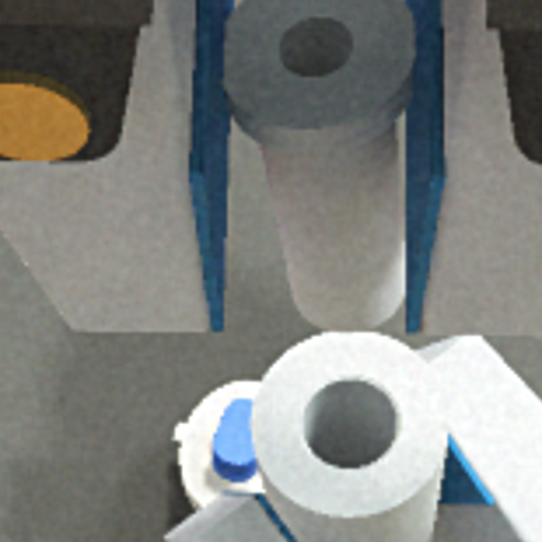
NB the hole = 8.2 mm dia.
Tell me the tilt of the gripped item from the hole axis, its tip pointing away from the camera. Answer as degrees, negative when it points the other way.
-6

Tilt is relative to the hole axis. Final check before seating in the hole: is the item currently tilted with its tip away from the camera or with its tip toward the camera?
It is tilted with its tip 6° toward the camera.

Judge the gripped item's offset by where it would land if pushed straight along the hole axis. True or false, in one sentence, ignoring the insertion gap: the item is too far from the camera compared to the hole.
False, it is not too far from the camera.

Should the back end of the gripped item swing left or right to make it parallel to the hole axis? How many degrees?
4° right

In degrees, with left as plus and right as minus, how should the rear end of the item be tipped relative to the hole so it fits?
-4°

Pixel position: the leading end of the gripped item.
[349, 283]

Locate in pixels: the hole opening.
[349, 422]

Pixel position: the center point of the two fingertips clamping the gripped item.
[317, 155]

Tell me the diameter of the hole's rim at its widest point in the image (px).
96

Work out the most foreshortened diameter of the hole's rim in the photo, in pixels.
89

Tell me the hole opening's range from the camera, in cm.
11.4 cm

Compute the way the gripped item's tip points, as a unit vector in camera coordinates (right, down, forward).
[0.12, 0.33, 0.94]

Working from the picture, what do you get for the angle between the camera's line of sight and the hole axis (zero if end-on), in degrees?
22

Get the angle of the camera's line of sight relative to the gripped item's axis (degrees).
34

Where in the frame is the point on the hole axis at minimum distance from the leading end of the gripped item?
[344, 267]

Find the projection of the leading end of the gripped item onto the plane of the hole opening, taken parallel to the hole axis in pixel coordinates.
[353, 434]

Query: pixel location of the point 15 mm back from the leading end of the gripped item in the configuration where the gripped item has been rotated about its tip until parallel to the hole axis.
[345, 150]
